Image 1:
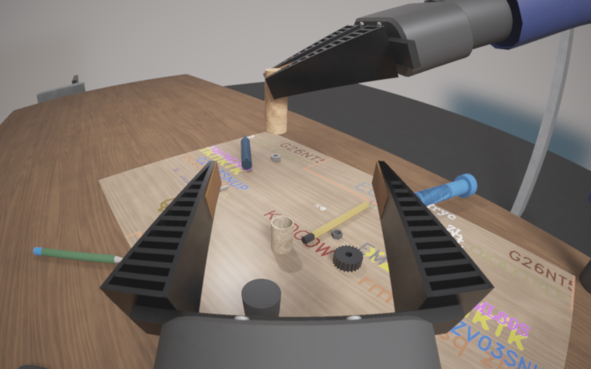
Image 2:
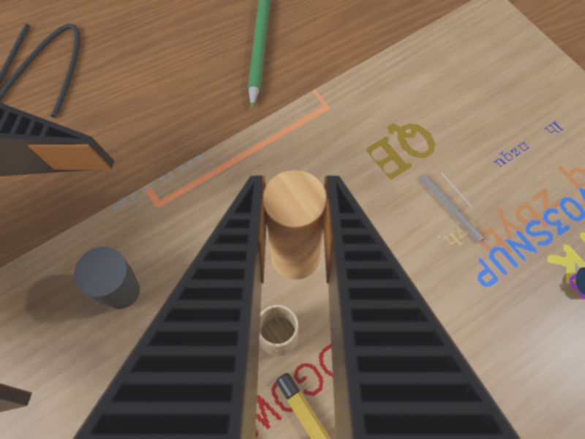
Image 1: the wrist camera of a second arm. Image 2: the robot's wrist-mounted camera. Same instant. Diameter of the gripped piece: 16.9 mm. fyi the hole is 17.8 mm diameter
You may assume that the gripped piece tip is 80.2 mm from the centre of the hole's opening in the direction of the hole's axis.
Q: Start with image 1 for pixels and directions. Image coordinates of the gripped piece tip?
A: [275, 130]
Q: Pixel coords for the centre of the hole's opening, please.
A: [282, 222]
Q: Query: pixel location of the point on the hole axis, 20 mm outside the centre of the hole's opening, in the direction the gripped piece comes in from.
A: [283, 202]
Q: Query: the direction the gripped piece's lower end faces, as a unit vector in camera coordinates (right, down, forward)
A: [-0.04, 0.87, 0.49]
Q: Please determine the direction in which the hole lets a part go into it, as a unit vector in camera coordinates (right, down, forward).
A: [-0.05, 0.87, 0.48]
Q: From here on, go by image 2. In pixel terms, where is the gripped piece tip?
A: [295, 256]
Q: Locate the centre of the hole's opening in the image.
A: [277, 325]
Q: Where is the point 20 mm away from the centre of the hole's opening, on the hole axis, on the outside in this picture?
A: [276, 315]
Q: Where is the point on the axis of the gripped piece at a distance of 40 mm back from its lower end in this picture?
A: [294, 208]
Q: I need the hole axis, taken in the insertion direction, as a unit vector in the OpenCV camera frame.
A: [0.00, 0.39, 0.92]
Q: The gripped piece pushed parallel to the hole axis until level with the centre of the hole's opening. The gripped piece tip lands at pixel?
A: [294, 311]
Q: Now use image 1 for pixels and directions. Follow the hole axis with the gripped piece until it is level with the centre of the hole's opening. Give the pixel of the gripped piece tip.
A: [273, 217]
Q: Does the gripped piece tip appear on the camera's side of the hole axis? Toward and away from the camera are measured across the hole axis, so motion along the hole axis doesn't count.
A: no
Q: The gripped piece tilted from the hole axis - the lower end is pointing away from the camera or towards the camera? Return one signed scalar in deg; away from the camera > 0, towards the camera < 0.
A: 0.8
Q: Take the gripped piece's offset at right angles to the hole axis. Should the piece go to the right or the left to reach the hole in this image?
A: The right
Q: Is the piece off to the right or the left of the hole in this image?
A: The left
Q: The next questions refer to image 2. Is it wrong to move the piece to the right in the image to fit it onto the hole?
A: Yes
